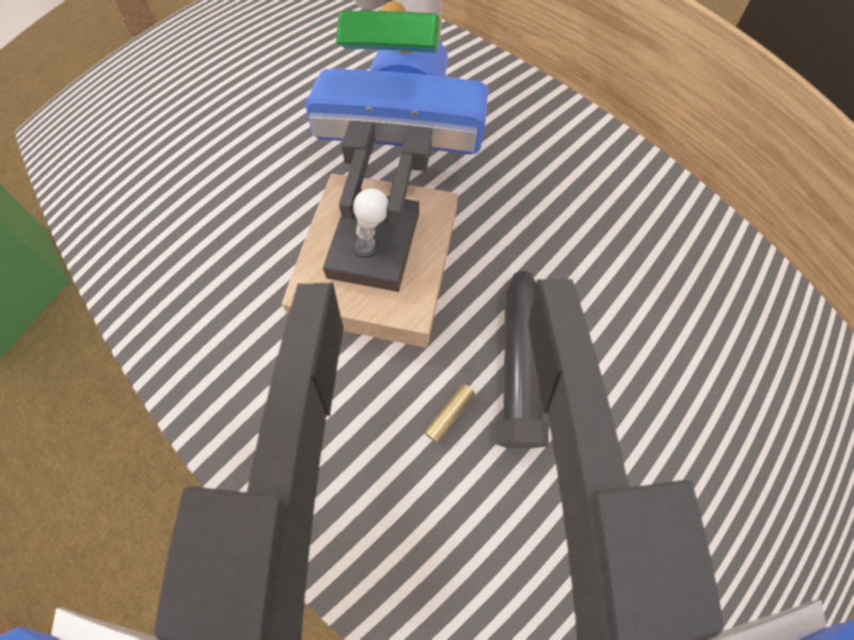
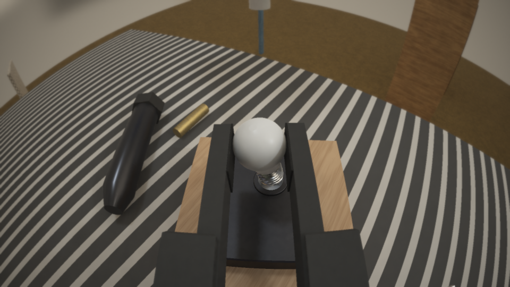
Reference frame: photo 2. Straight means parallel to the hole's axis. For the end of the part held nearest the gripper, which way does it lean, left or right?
left
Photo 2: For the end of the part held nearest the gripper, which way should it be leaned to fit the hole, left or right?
right
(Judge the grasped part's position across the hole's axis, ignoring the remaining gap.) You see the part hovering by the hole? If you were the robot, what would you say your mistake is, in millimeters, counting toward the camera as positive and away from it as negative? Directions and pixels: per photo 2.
+3.9 mm
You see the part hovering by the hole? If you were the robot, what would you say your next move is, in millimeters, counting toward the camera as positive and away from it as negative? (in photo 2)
-3.9 mm
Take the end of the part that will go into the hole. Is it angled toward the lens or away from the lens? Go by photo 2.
Away from the lens
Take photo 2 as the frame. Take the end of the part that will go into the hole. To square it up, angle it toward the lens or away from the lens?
Toward the lens
